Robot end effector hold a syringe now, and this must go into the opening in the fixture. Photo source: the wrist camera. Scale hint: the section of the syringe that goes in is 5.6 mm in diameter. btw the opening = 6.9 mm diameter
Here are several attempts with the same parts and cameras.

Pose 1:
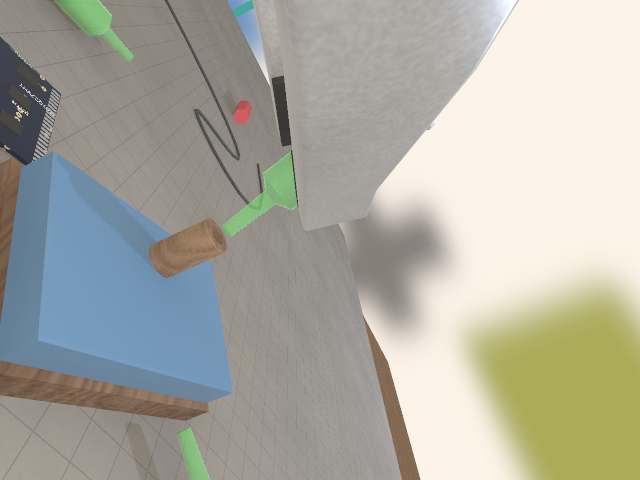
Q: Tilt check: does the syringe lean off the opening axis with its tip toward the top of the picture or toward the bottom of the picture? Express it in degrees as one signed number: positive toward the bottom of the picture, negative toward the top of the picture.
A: 13

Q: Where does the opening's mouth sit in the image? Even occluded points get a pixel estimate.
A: (217, 235)

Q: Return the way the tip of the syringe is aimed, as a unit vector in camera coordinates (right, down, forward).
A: [-0.79, 0.61, 0.03]

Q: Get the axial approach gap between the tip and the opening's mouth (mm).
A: 3.6 mm

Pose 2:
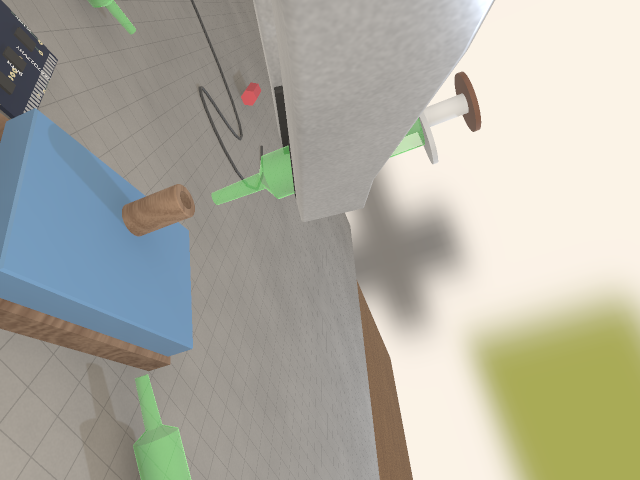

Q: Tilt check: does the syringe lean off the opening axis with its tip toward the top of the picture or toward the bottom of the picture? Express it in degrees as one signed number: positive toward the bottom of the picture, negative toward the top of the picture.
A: 0

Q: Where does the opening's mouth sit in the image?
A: (185, 200)

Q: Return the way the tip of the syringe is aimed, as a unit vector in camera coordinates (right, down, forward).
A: [-0.93, 0.32, 0.19]

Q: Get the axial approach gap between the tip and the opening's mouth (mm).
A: 11.8 mm

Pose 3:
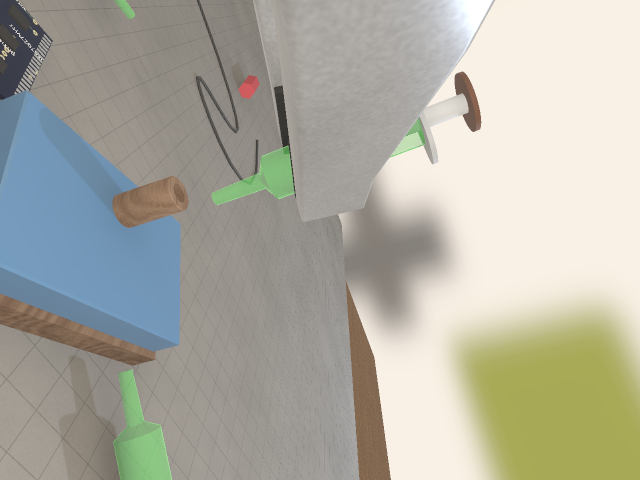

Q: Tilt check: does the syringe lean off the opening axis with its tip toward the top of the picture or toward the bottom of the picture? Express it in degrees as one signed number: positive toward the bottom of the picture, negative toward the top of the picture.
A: 3

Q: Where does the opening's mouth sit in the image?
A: (179, 193)

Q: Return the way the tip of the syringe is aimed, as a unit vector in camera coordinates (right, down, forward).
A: [-0.93, 0.32, 0.19]

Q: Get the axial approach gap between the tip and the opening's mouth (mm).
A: 11.7 mm

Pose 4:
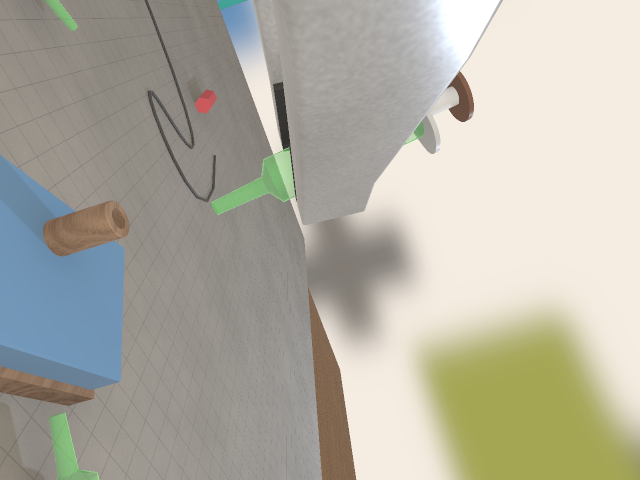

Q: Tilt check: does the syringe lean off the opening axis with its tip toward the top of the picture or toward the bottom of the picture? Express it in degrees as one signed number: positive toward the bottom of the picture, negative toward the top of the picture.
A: 8

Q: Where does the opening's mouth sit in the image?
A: (118, 218)

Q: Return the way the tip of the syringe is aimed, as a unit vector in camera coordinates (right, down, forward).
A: [-0.90, 0.43, 0.00]

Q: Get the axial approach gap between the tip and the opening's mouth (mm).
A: 29.8 mm

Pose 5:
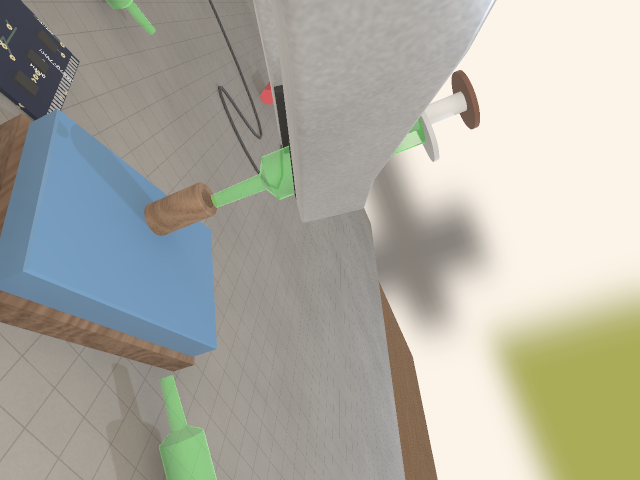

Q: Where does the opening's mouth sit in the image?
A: (207, 198)

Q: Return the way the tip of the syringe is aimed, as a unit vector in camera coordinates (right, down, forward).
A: [-0.93, 0.35, 0.14]

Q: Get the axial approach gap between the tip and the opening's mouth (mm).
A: 4.1 mm

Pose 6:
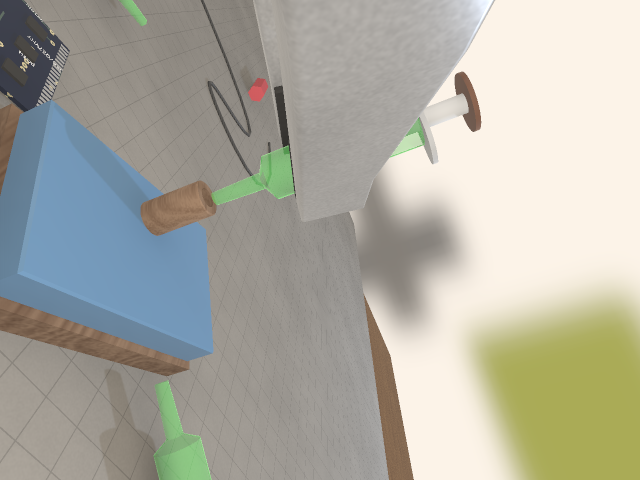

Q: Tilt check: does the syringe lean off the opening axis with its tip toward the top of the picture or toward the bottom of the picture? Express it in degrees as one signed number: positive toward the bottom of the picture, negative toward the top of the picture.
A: 0

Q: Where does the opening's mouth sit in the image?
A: (207, 197)

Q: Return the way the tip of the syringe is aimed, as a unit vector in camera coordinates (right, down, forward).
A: [-0.93, 0.32, 0.19]

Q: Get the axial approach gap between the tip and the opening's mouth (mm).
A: 1.4 mm

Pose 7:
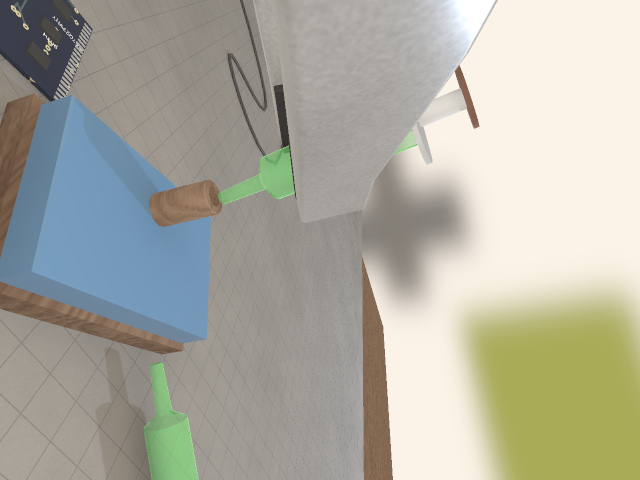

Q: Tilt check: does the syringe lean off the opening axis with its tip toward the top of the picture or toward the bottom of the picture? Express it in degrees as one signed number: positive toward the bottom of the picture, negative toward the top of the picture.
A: 8

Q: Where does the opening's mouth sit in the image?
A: (214, 196)

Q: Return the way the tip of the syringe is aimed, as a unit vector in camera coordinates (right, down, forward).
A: [-0.88, 0.30, 0.37]

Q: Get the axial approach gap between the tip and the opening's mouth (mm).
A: 1.2 mm
